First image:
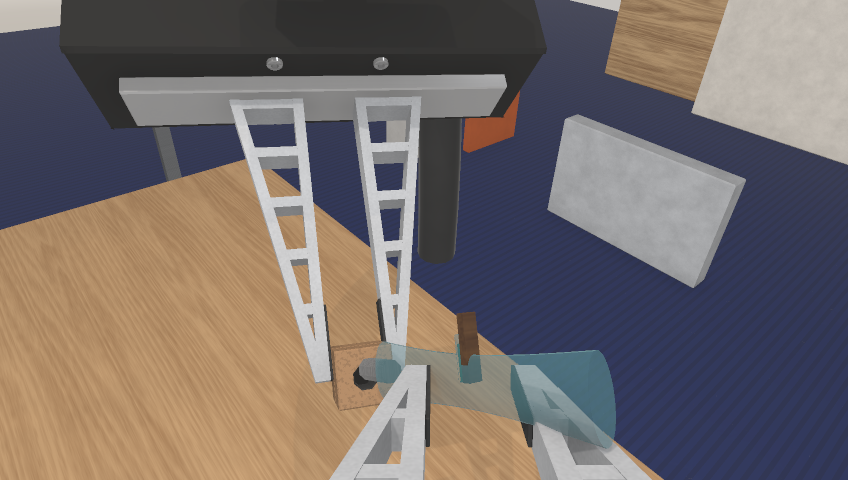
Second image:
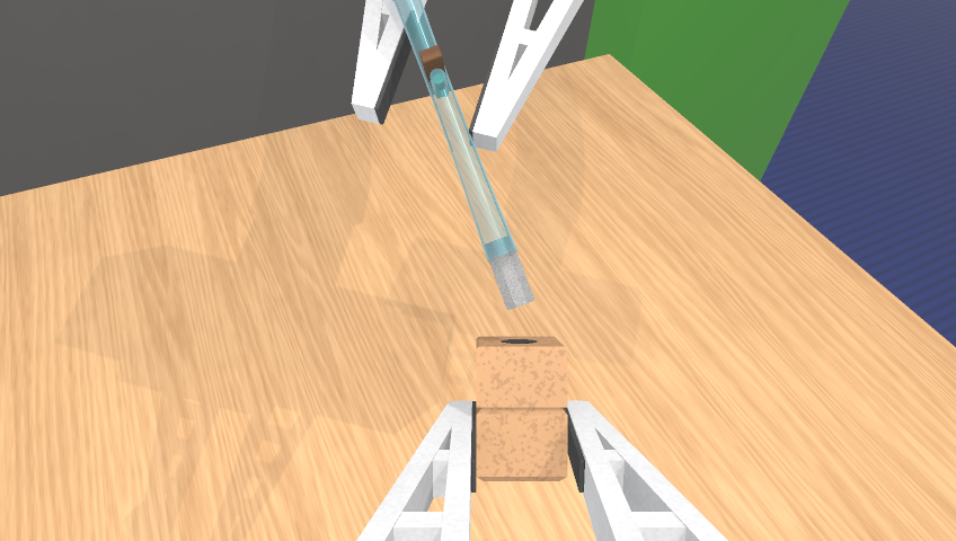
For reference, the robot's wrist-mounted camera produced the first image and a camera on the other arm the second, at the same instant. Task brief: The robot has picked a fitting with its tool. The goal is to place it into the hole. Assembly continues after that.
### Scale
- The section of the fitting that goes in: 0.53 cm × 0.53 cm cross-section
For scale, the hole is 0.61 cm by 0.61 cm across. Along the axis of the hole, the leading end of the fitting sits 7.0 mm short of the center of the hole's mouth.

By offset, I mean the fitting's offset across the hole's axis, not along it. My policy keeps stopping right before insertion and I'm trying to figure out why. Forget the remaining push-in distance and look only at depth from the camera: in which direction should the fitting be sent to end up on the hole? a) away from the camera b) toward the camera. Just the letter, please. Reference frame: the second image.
a
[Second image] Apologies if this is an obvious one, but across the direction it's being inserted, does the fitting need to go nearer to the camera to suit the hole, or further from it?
further
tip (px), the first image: (367, 368)
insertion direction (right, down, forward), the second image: [0.00, 1.00, 0.01]
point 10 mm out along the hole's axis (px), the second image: (518, 288)
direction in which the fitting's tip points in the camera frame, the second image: [0.35, 0.94, -0.01]
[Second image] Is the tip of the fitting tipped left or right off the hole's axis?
right
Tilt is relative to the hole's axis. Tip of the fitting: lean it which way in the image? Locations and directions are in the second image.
Left
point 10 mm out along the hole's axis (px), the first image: (370, 381)
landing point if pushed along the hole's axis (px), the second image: (520, 343)
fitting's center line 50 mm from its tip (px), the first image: (493, 384)
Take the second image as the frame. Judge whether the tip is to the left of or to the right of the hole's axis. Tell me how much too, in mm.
right, 0.3 mm
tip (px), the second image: (520, 304)
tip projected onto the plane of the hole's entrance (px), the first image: (364, 366)
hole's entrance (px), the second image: (518, 341)
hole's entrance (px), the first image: (365, 377)
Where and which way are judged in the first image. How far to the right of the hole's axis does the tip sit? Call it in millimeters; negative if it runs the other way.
-0.5
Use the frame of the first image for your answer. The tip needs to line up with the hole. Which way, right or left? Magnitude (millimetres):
right, 0.5 mm
